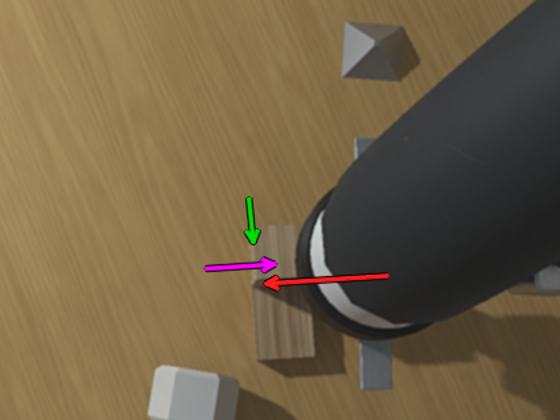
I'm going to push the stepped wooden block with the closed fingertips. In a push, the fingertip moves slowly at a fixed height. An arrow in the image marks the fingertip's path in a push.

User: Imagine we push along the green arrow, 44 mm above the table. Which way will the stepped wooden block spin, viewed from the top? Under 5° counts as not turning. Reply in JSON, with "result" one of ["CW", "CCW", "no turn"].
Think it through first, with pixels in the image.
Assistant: The push goes from (248, 198) to (253, 241).
In the image, it goes mostly down.
The center of mass is at (281, 273).
The push's line passes left of the center of mass.
Pushing down, left of the center of mass, turns it counterclockwise.
Answer: {"result": "CCW"}
